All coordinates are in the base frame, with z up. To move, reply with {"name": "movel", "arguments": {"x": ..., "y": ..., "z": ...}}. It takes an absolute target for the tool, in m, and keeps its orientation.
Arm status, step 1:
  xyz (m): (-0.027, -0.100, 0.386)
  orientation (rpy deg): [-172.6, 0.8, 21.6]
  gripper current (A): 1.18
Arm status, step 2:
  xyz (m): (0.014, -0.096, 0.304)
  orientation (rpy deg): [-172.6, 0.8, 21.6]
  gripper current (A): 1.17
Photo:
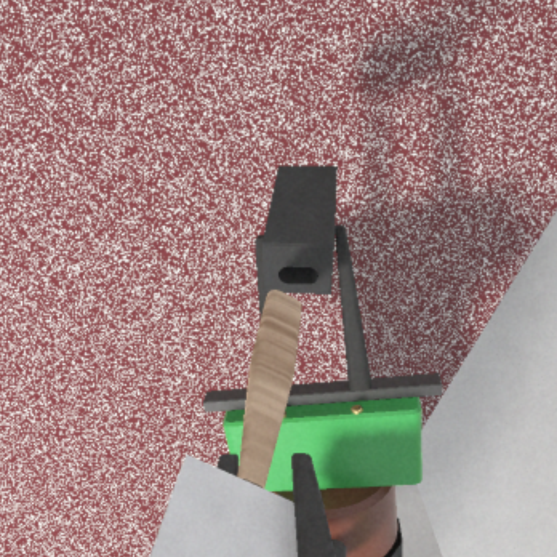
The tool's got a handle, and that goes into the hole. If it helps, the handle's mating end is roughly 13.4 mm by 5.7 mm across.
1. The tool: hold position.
{"name": "movel", "arguments": {"x": 0.014, "y": -0.096, "z": 0.304}}
